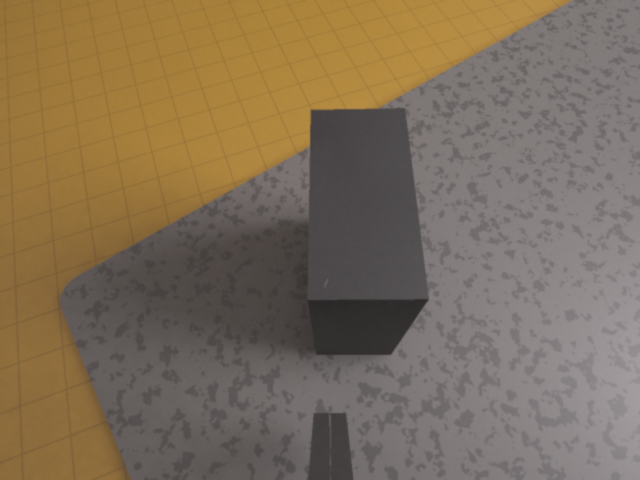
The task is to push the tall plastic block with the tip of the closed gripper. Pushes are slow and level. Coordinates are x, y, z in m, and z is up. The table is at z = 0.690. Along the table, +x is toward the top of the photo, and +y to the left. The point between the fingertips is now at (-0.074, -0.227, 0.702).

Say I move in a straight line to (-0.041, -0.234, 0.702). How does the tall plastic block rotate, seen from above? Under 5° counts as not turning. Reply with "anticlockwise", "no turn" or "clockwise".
no turn

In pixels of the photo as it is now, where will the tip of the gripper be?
(347, 332)
